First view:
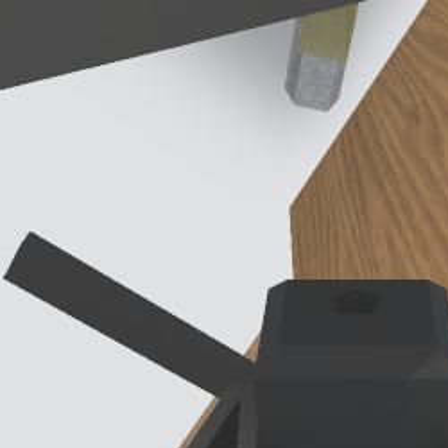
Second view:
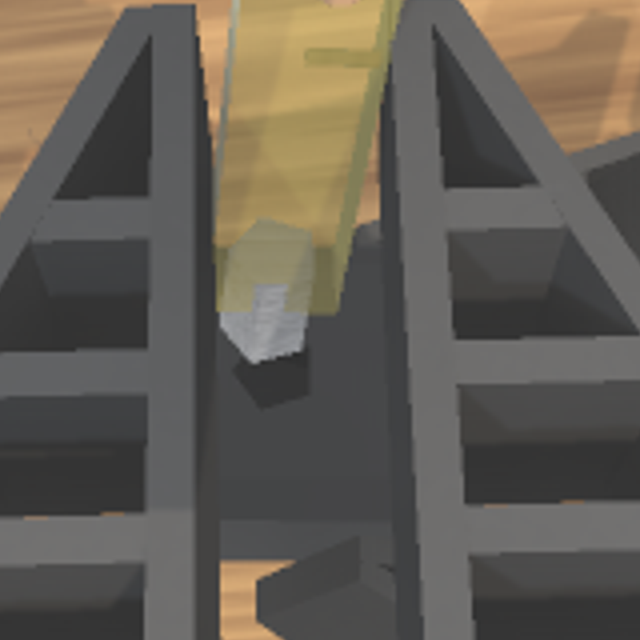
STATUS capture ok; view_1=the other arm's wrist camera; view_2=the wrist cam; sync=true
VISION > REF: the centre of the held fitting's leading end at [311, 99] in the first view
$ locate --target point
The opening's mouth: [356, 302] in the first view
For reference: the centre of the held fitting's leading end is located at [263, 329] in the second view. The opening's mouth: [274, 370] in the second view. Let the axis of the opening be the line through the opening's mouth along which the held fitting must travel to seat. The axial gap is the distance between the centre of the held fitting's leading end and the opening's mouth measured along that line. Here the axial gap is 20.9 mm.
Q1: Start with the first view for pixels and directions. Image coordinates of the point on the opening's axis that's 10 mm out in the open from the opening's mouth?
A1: [356, 213]

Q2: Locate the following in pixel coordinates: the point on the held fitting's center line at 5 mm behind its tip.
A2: [321, 43]

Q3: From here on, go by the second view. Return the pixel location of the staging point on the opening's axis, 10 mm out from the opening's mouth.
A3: [271, 324]

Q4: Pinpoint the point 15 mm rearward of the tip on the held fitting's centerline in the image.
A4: [286, 181]

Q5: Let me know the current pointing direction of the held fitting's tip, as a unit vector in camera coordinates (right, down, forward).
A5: [-0.09, 0.57, 0.82]

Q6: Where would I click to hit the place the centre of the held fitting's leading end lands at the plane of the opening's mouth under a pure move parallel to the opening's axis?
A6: [271, 426]

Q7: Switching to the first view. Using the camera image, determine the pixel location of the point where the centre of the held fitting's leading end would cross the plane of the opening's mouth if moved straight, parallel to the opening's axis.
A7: [318, 301]

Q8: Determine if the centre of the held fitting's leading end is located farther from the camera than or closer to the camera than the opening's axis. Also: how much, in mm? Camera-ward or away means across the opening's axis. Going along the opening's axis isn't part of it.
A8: 0.3 mm farther

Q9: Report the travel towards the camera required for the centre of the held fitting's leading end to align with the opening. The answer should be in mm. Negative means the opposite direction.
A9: 0.3

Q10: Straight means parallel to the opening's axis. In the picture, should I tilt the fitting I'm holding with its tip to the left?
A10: No

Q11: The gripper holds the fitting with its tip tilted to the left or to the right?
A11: The tip is tilted to the left.

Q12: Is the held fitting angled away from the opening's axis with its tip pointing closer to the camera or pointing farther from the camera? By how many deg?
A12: 7° farther

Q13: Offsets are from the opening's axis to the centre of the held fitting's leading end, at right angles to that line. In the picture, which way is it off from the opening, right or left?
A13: left

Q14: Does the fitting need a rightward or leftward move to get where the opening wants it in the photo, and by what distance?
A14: Rightward, 4.1 mm

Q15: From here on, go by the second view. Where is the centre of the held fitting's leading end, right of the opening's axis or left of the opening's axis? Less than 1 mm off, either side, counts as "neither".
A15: neither

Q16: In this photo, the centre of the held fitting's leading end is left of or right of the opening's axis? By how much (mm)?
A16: 0.5 mm left
